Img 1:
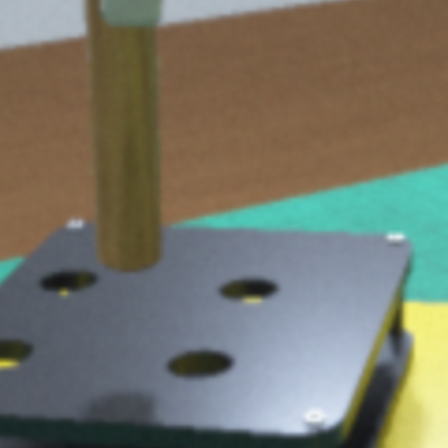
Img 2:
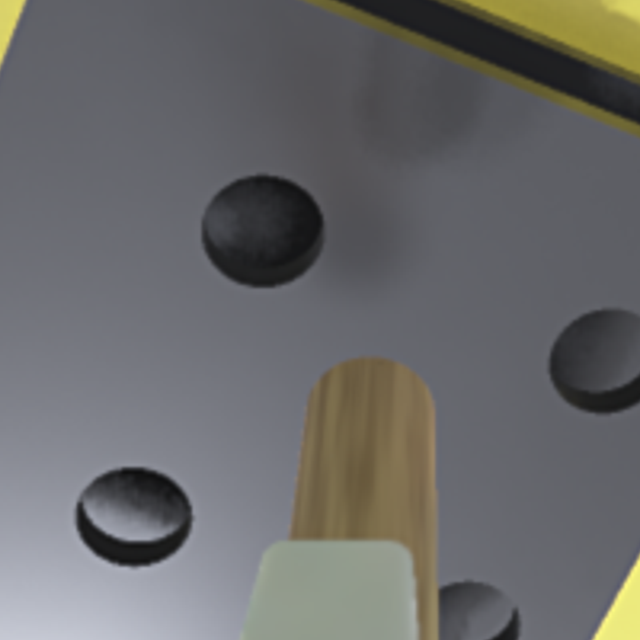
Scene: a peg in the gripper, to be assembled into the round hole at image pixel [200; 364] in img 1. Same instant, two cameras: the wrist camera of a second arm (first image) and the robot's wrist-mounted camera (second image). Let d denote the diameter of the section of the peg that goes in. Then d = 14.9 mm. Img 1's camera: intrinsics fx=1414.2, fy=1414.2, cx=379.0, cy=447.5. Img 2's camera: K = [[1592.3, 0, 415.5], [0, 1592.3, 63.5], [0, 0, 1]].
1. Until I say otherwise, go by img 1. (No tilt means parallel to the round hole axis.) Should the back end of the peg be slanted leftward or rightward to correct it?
It should be slanted leftward.

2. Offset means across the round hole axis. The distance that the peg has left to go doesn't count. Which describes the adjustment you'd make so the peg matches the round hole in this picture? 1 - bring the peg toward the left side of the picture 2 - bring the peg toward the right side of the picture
2

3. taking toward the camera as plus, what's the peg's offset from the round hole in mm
-12 mm

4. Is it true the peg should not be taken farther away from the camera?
Yes
